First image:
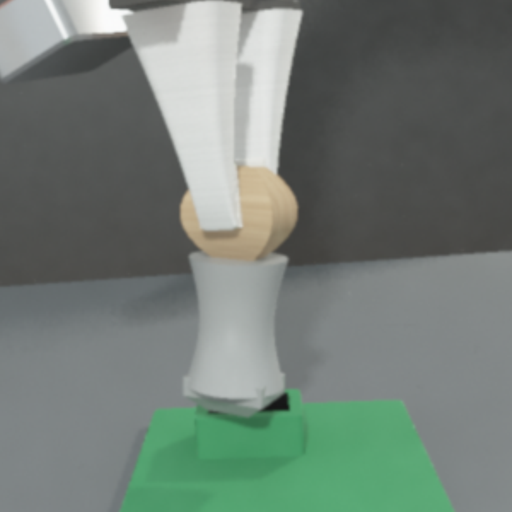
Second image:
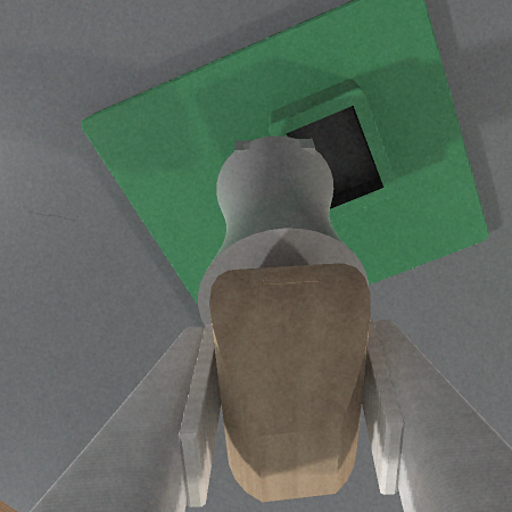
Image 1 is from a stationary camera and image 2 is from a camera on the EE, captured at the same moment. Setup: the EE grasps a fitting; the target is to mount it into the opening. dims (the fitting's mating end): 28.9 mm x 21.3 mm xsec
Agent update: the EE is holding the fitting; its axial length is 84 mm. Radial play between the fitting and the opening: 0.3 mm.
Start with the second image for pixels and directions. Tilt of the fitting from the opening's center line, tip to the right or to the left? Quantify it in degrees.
1° left
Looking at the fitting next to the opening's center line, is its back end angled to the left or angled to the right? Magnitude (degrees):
1° right
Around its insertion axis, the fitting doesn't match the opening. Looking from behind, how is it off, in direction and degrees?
Clockwise by 23°
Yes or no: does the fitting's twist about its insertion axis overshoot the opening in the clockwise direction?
Yes
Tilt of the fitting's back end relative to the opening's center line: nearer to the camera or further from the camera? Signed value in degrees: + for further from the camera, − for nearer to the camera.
5
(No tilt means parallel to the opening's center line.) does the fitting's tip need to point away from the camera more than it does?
yes
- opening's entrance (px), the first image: [249, 403]
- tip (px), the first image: [234, 408]
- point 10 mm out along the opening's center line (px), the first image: [247, 376]
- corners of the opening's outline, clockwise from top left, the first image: [210, 395], [288, 392], [290, 411], [207, 414]
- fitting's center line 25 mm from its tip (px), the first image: [236, 337]
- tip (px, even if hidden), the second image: [274, 177]
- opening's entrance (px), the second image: [336, 161]
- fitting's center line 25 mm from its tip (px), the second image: [278, 222]
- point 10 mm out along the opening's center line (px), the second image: [341, 173]
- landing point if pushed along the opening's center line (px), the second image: [274, 171]
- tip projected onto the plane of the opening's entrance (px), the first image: [234, 420]
